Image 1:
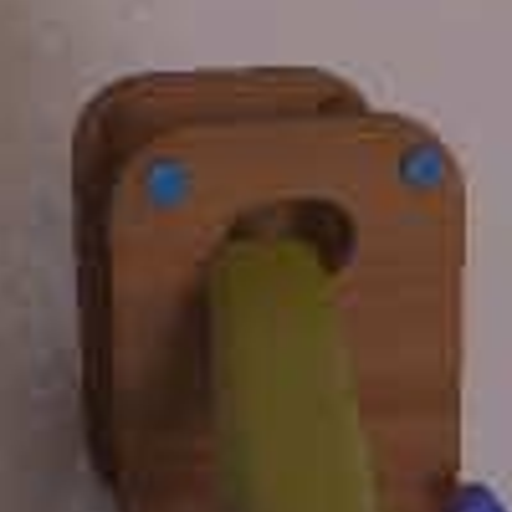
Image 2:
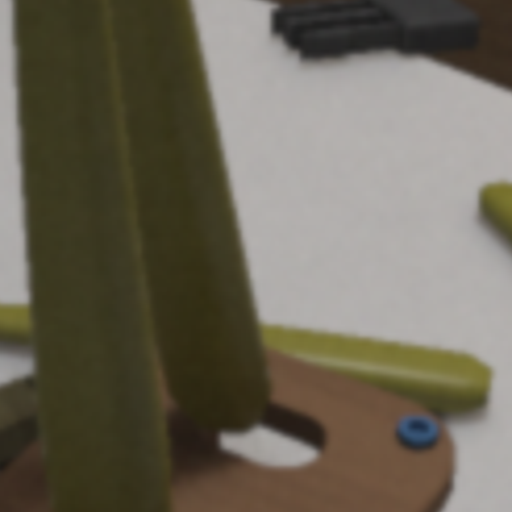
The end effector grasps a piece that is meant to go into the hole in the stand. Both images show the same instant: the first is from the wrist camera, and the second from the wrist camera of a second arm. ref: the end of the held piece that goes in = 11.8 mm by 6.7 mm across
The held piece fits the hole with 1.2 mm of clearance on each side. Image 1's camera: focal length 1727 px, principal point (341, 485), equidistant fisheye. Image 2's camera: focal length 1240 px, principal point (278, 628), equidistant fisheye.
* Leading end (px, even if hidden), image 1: (262, 258)
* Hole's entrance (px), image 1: (290, 241)
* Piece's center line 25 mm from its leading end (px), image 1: (275, 342)
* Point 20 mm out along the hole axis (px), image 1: (338, 290)
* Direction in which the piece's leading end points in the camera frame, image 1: [-0.09, -0.43, 0.90]
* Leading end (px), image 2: (226, 420)
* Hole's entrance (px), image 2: (261, 429)
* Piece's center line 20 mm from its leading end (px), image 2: (186, 252)
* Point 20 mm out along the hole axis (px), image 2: (261, 262)
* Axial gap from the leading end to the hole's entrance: 0.7 mm
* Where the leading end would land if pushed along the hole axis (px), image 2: (227, 426)
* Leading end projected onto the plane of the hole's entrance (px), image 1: (260, 256)
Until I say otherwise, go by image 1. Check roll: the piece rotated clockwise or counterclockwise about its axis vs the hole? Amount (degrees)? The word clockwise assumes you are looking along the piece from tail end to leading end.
0°
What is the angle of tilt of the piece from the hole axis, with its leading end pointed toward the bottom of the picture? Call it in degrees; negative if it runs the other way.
-4
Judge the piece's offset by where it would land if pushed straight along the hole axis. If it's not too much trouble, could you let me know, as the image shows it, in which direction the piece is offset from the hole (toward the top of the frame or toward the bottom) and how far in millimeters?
Toward the bottom of the frame, 1.4 mm
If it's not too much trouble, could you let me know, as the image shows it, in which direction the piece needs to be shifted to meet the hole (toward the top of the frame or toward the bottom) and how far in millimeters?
Toward the top of the frame, 1.4 mm
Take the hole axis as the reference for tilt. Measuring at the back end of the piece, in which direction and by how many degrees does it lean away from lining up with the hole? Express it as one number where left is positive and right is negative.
+9°
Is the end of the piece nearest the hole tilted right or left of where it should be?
right
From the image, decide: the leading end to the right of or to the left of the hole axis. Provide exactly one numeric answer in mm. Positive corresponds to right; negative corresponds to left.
-3.3
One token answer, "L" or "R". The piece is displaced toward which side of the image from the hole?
L
